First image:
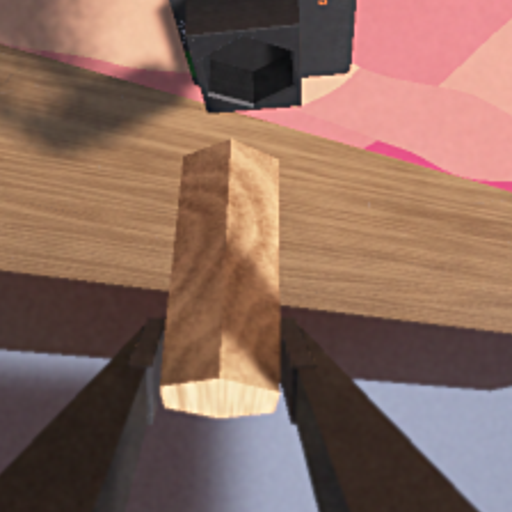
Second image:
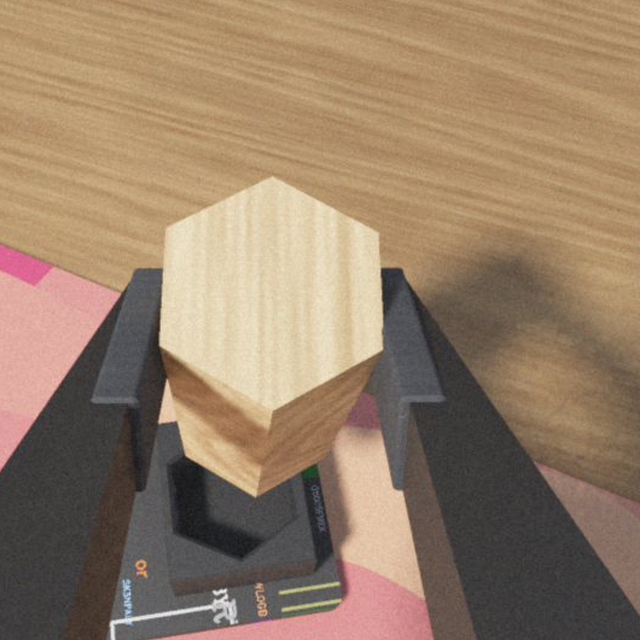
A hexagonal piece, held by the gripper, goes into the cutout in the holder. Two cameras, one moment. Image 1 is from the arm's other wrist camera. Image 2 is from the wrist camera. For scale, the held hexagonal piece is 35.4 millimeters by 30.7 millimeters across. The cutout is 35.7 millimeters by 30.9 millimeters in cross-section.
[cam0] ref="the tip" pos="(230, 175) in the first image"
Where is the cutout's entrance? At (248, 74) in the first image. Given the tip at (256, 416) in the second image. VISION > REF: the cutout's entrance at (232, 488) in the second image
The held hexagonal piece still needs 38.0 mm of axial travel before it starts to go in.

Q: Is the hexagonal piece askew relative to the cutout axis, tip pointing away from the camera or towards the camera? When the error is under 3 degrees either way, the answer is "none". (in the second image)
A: Away
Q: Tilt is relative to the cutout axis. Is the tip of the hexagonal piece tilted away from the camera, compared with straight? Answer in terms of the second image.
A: Yes
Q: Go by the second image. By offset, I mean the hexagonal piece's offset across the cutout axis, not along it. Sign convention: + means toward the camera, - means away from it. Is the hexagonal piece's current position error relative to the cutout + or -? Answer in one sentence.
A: The error is -.
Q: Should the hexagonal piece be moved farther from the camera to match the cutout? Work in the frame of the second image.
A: No
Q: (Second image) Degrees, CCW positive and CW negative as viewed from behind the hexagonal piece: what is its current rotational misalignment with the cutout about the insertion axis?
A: -9°
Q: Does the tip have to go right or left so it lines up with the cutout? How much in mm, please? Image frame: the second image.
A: 6 mm left
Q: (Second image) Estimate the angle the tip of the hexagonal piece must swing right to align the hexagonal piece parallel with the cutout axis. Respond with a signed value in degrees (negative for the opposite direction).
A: +1
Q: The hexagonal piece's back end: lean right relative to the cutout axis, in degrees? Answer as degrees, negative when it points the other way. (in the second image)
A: +1
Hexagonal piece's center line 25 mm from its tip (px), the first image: (227, 238)
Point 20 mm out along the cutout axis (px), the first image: (248, 122)
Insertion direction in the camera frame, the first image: [0.01, -0.92, 0.39]
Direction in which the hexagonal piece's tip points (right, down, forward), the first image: [0.04, -0.86, 0.52]
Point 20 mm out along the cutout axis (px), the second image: (230, 462)
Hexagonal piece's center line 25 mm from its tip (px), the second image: (260, 386)
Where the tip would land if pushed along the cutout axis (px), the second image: (256, 471)
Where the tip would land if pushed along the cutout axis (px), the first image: (230, 82)
